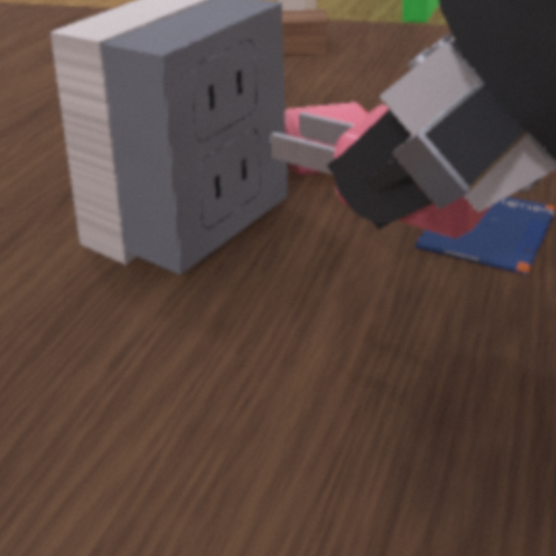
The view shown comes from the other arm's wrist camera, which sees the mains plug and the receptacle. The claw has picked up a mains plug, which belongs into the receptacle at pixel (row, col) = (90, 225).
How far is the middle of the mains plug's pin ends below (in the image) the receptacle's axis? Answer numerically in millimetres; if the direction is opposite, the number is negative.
7.6

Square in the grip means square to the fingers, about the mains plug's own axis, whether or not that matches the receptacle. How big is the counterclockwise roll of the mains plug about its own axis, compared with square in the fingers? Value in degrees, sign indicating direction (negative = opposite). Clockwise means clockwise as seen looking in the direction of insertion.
0

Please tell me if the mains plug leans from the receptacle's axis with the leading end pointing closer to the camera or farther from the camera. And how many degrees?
closer, 2°

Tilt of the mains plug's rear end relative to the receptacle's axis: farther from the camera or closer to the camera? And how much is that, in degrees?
farther, 2°

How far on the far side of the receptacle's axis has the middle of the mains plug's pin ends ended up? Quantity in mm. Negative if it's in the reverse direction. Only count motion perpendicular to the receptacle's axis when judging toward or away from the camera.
-11.2
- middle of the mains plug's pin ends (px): (286,134)
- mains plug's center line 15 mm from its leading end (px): (342,148)
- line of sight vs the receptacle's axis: 55°
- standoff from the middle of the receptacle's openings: 28.5 mm
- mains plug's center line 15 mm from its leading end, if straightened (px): (341,147)
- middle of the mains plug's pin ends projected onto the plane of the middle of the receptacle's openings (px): (195,111)
